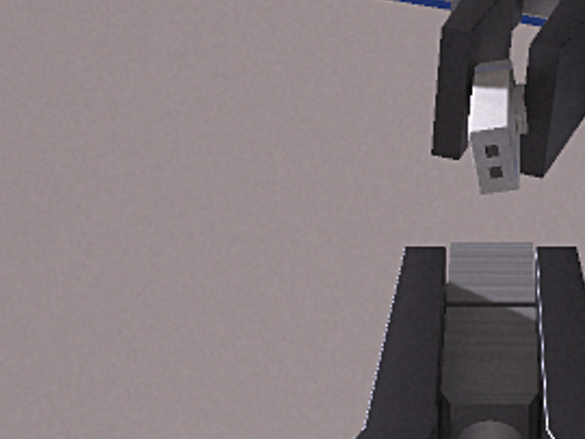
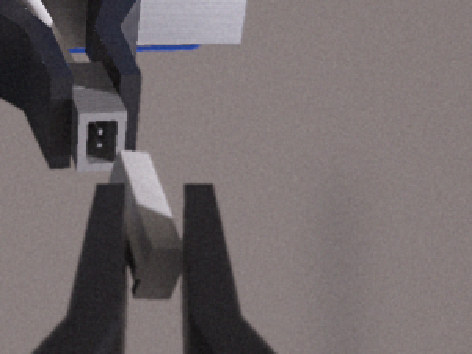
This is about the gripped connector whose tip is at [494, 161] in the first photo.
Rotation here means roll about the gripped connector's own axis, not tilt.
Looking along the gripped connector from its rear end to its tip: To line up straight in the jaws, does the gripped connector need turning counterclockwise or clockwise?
counterclockwise
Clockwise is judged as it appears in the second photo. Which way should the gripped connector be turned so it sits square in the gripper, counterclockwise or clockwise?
counterclockwise
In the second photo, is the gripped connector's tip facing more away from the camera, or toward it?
away
